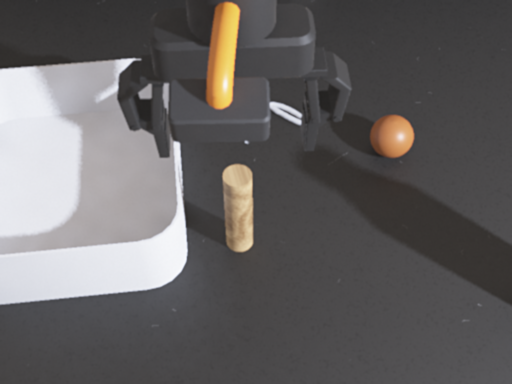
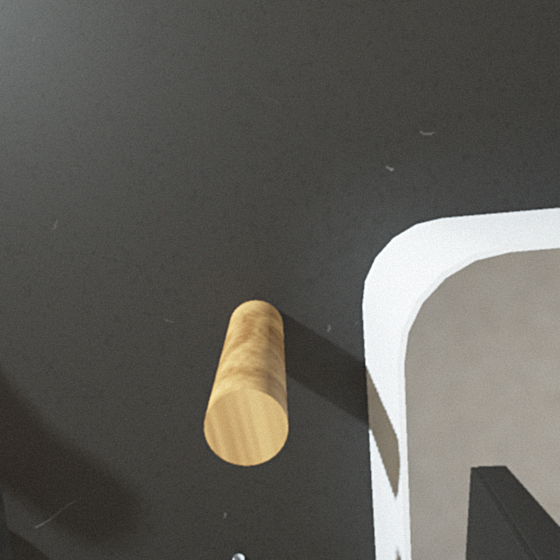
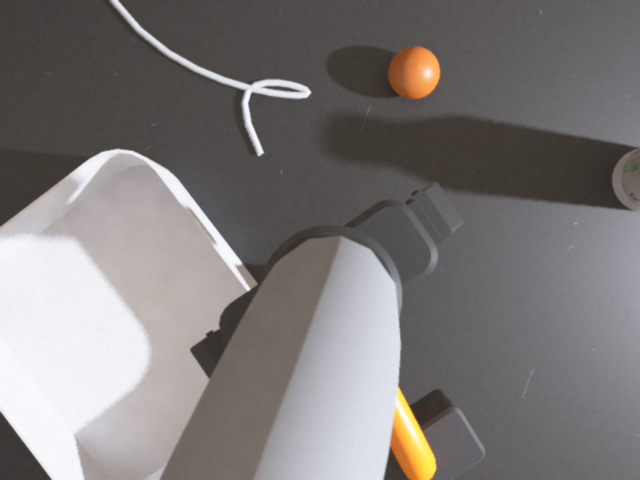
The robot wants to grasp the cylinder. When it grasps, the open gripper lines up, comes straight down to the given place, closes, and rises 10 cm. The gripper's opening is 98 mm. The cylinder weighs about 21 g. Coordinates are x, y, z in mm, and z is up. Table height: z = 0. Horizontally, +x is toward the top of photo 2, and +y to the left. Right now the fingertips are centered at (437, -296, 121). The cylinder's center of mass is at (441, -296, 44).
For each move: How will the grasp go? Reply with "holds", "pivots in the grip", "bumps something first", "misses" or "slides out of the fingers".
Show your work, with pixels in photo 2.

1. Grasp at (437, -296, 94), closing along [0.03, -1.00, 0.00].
Open fingertips: (58, 459) and (431, 447)
Their height above the table: 94 mm
Way in: clear.
Between the pads: nothing. They close 6 mm short of it.
Answer: misses
